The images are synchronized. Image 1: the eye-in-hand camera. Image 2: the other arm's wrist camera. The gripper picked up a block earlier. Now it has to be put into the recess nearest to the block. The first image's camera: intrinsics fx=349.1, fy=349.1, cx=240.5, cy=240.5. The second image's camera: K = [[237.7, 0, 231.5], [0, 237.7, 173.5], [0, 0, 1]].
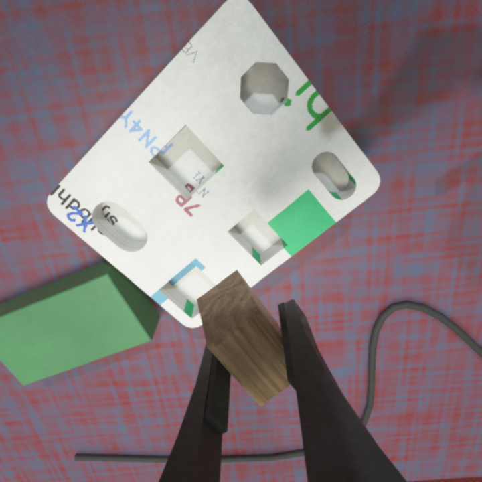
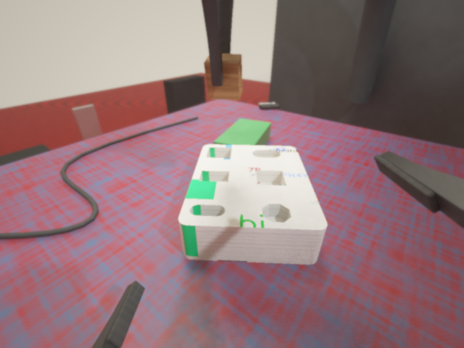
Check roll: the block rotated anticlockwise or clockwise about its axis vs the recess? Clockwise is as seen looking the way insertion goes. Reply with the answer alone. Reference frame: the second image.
clockwise

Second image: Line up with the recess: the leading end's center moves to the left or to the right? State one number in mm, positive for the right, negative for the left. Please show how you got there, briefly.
Leading end at [225, 95], recess at [214, 175]
Gap along the axis ≈ 62.1 mm
Pushed straight in, it lands at [226, 175]
Its miss has a component of 12.2 px to the right
Scale that way ≈ 1.26 px/mm
Offset = 12.2 / 1.26 = 9.7 mm
So: -9.7

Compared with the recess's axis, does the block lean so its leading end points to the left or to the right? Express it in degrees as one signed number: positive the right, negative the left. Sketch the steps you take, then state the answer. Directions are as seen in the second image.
Leading end at [225, 95]
20 mm back along its center line: [223, 64]
If it were straight, that would be at [225, 62]
The difference has a component of 2.3 px to the left
At about 1.65 px/mm, that's 2.3 / 1.65 = 1.4 mm
Its back end leans asin(1.4 / 20) = 4° that way, so its leading end points to the right
So: 4

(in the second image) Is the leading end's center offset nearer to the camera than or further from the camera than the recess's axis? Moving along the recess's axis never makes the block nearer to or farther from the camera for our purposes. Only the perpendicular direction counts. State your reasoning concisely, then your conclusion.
The second image: leading end at [225, 95], recess at [214, 175]
The first image: leading end at [237, 309], recess at [257, 238]
Let g be the gap along the axis, d the offset away from the second image's camera, and s the offset to the right in the second image
s ≈ 9.7 mm
In the second image it looks 52.8 mm out along the axis: 0.85 g + 0.53 d - 0.02 s = 52.8
In the first image it looks -7.1 mm across the axis (right is positive): -0.74 d - 0.67 s = -7.1
Solving: g = 61.8 mm, d = 0.8 mm
So: further

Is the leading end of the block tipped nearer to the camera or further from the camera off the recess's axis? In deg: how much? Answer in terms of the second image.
further, 14°

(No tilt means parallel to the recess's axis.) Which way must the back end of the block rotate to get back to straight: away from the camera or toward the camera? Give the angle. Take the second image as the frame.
Away from the camera, 14°
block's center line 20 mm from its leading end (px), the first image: [256, 351]
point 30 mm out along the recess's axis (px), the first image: [260, 271]
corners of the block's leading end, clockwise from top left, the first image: [200, 298], [235, 272], [272, 320], [239, 344]
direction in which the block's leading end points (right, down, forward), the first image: [-0.21, -0.27, 0.94]
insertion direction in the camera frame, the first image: [0.01, -0.41, 0.91]
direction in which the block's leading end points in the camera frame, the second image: [0.05, 0.69, 0.72]
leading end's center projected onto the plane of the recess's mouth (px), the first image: [240, 226]
